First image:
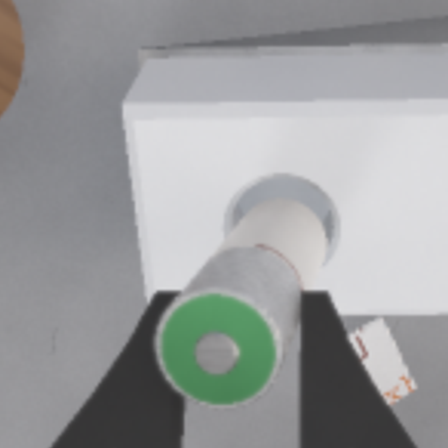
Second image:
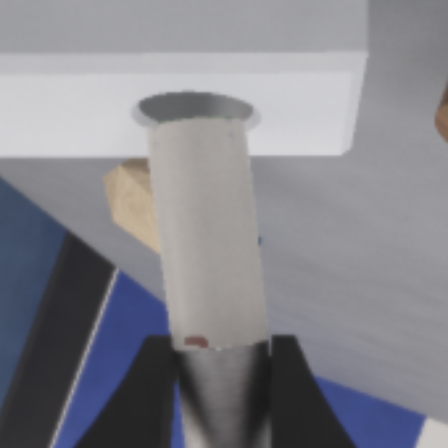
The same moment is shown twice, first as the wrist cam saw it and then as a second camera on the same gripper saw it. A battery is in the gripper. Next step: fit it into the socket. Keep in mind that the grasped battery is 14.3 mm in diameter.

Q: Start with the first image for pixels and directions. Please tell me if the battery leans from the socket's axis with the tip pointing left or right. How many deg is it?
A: 7.0° right

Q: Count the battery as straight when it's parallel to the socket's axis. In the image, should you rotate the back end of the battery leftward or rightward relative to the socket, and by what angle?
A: Rightward, 7.0°

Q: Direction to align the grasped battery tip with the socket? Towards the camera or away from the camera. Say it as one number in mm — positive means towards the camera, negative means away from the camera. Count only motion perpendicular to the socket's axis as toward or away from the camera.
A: 2

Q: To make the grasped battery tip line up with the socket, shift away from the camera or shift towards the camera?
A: towards

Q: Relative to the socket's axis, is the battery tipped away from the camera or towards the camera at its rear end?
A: towards

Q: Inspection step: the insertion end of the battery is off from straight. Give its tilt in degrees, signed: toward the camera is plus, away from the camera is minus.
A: -11.1°
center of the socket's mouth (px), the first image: [282, 229]
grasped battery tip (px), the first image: [281, 242]
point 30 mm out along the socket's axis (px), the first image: [274, 325]
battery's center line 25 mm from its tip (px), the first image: [255, 287]
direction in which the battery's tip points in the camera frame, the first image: [0.10, -0.35, 0.93]
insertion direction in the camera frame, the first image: [0.00, -0.54, 0.84]
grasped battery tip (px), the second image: [195, 124]
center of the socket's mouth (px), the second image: [196, 116]
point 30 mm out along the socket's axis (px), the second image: [195, 325]
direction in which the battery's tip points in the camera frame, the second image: [-0.10, -0.98, -0.18]
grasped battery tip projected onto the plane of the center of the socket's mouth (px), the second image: [195, 112]
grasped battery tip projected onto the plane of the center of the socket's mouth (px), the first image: [282, 238]
